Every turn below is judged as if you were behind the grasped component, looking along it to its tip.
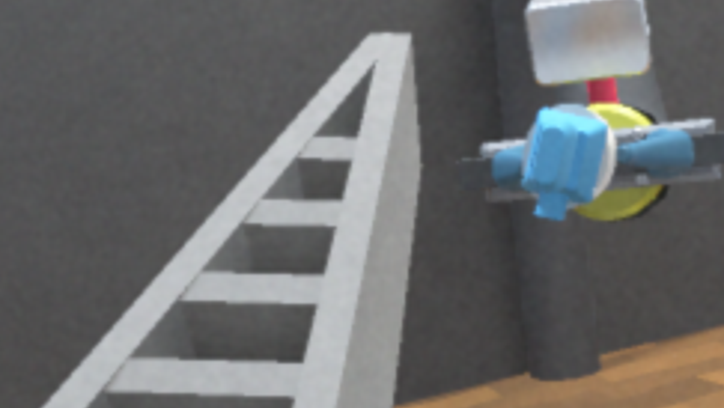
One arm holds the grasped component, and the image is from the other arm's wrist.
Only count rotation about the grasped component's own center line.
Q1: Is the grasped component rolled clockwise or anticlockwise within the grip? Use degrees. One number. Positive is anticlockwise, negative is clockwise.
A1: 19
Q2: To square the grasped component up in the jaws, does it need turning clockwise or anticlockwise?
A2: clockwise
